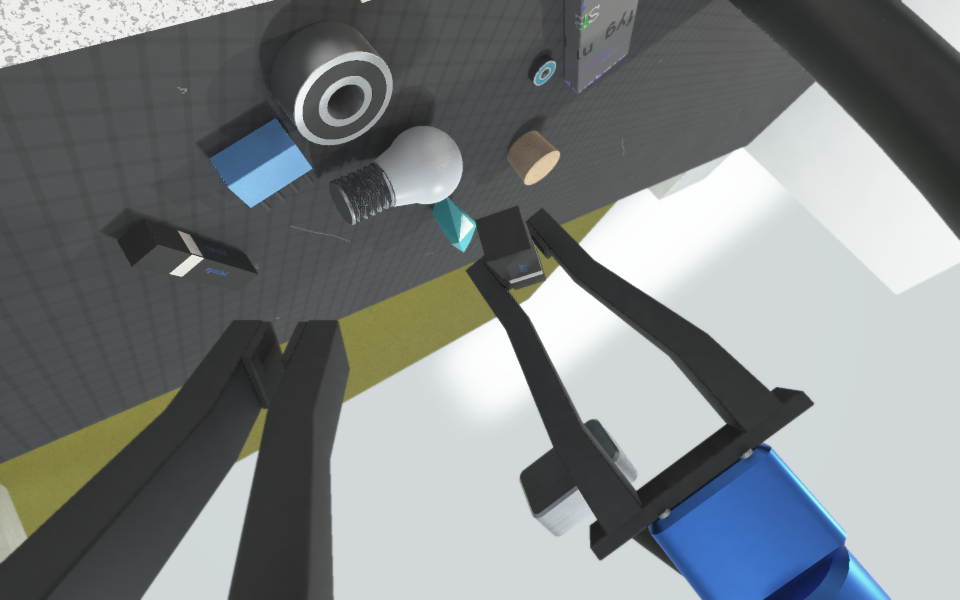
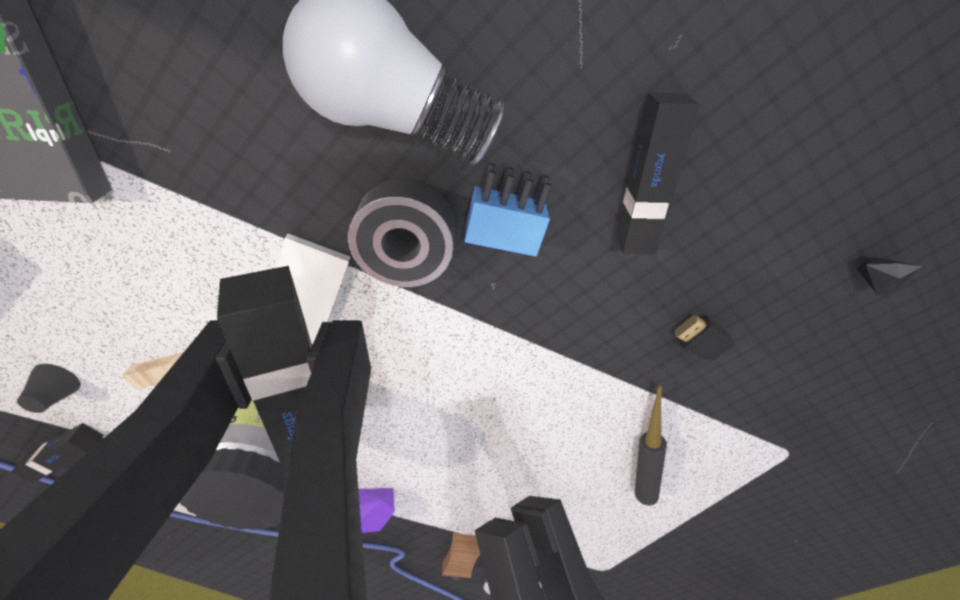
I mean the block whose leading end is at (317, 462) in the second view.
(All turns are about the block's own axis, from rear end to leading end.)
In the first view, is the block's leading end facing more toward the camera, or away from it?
toward

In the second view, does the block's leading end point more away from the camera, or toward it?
away

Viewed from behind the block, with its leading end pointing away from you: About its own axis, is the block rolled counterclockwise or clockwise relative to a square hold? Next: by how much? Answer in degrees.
counterclockwise, 22 deg

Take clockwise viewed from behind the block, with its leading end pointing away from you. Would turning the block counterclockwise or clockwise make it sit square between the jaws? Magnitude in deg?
clockwise, 22 deg

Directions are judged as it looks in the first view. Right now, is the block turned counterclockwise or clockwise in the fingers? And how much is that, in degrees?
clockwise, 22 deg
